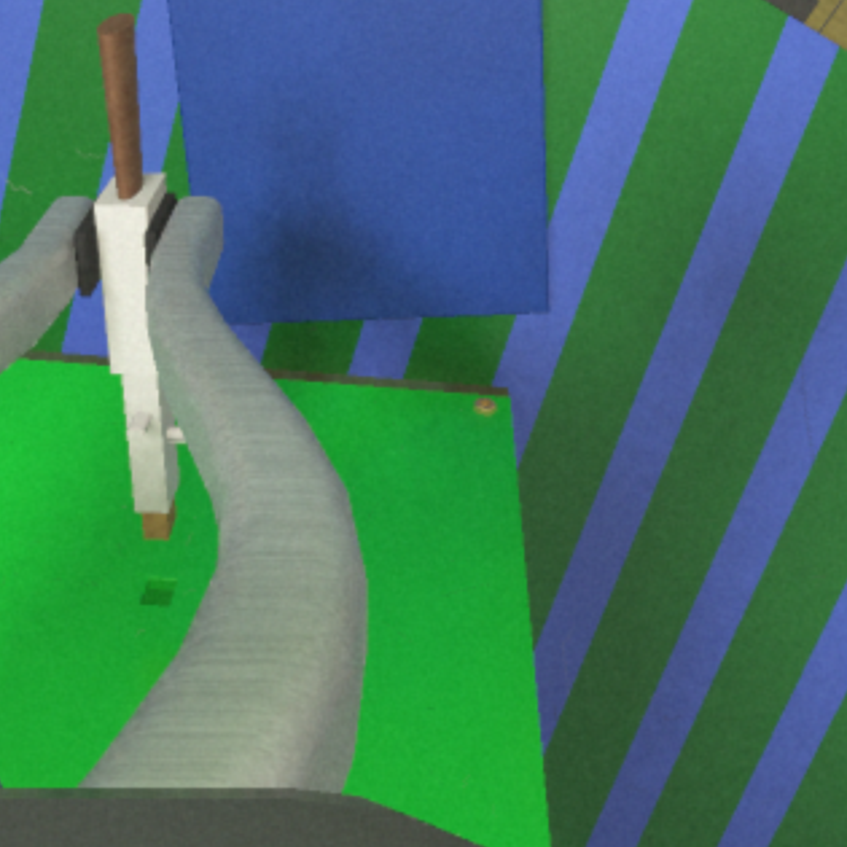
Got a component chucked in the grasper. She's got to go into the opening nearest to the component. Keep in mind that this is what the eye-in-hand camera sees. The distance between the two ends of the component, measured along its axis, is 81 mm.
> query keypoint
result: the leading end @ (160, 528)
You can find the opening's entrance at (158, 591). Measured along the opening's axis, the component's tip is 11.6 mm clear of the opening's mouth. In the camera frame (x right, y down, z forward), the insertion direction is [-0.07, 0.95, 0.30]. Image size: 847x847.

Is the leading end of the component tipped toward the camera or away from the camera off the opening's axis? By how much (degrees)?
away, 2°

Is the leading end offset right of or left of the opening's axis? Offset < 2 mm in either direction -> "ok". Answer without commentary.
ok

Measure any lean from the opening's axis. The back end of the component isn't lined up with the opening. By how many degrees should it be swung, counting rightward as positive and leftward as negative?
+4°

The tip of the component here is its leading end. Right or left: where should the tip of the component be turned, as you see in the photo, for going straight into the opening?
left

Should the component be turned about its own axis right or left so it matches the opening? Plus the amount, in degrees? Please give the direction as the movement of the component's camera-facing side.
Hard to tell from this view: somewhere between 12° left and 17° right. I'd look again from closer, or from another side.

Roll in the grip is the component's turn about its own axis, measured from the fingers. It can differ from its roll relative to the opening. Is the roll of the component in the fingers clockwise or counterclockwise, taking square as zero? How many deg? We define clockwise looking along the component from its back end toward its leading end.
Hard to tell from this view: probably between 15° clockwise and 14° counterclockwise. A closer look or another angle would help.

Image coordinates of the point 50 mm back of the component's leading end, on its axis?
(134, 236)

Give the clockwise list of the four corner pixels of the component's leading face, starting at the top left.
(152, 517), (176, 518), (169, 540), (144, 539)

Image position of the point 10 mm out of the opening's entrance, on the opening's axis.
(158, 537)

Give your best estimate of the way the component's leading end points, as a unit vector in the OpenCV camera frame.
[0.00, 0.94, 0.34]

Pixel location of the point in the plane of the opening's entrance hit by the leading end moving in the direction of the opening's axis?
(160, 591)
